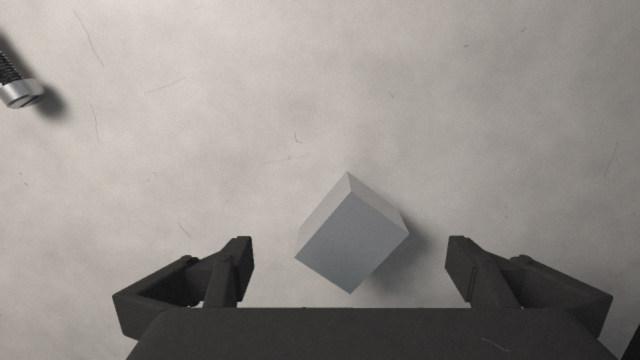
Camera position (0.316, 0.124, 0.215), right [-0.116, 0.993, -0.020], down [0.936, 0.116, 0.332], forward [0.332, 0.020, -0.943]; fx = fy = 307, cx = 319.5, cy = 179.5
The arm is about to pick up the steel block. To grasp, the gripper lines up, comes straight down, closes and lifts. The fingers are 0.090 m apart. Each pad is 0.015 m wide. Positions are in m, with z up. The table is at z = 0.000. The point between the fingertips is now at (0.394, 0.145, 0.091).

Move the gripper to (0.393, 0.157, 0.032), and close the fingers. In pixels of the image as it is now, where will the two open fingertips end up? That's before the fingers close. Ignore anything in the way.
(292, 203) and (432, 202)

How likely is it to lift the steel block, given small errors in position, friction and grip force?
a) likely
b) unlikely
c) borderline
b

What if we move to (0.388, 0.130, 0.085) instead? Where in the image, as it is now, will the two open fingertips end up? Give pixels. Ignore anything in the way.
(226, 231) and (414, 230)

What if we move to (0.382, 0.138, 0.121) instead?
(217, 268) and (466, 268)

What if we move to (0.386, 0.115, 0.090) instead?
(191, 228) and (386, 227)
